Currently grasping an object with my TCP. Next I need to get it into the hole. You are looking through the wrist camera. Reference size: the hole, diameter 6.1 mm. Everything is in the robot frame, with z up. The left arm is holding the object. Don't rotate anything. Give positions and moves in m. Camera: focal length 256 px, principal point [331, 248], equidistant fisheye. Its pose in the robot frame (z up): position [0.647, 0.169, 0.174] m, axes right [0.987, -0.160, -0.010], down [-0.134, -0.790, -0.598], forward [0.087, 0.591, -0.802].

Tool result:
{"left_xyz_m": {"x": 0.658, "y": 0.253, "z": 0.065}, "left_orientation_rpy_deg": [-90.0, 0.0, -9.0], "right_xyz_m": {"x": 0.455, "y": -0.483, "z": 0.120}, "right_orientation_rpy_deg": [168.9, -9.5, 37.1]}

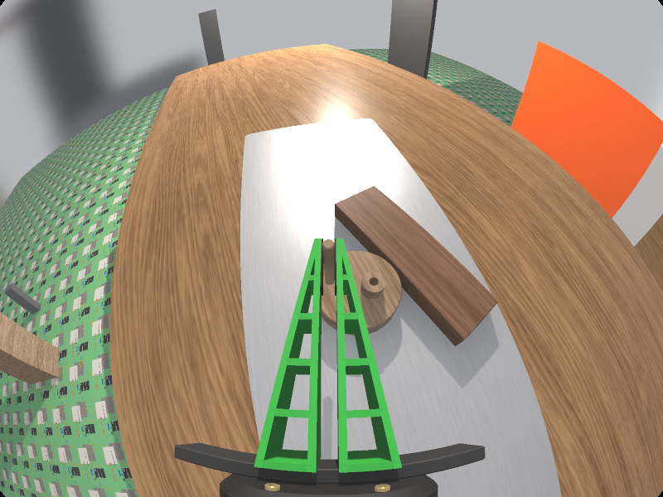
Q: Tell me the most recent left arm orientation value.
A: [-90.0, 0.0, -9.0]
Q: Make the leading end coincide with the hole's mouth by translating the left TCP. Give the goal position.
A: {"x": 0.687, "y": 0.253, "z": 0.056}
